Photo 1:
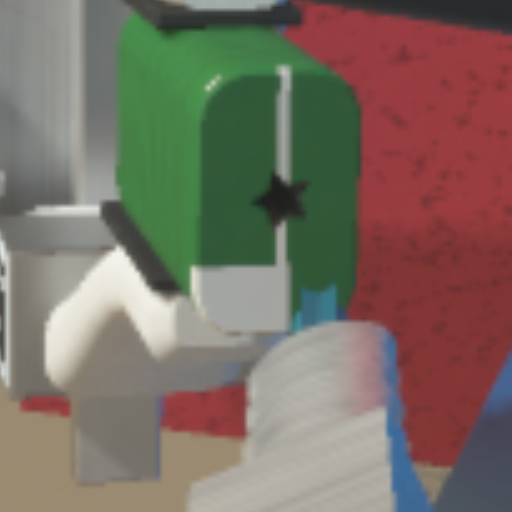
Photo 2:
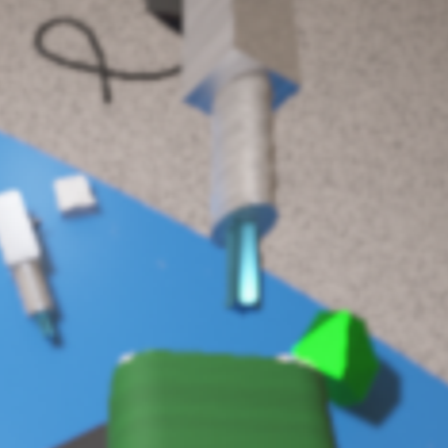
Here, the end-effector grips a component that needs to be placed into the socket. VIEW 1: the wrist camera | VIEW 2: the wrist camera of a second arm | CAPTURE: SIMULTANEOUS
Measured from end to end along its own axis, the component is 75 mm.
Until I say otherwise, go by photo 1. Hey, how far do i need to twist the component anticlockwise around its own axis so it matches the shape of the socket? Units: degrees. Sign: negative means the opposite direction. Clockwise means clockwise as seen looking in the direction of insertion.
-26
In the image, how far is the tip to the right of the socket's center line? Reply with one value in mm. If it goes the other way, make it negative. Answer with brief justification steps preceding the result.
Tip at x=320, y=308, socket at x=282, y=201
Gap along the axis ≈ 14.1 mm
Pushed straight in, it lands at x=277, y=260
Its miss has a component of 5.3 px to the left
Scale that way ≈ 11.54 px/mm
Offset = 5.3 / 11.54 = 0.5 mm
Answer: -0.5
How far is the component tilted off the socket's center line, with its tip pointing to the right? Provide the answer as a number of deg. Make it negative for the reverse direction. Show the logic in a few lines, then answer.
Tip at x=320, y=308
30 mm back along its center line: x=324, y=478
If it were straight, that would be at x=439, y=439
The difference has a component of 110.2 px to the left
At about 14.82 px/mm, that's 110.2 / 14.82 = 7.4 mm
Its rear end leans asin(7.4 / 30) = 14° that way, so its tip points to the right
Answer: 14
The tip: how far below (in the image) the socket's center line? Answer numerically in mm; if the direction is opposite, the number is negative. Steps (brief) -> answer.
Tip at x=320, y=308, socket at x=282, y=201
Gap along the axis ≈ 14.1 mm
Pushed straight in, it lands at x=277, y=260
Its miss has a component of 59.1 px toward the bottom of the picture
Scale that way ≈ 11.5 px/mm
Offset = 59.1 / 11.5 = 5.1 mm
Answer: 5.1
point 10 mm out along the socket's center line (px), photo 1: x=312, y=230
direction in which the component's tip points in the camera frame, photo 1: [-0.01, -0.25, 0.97]
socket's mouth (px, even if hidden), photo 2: x=212, y=396
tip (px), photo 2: x=243, y=307
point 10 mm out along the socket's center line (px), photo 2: x=204, y=330
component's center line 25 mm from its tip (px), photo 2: x=242, y=153
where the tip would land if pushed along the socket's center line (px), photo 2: x=258, y=397
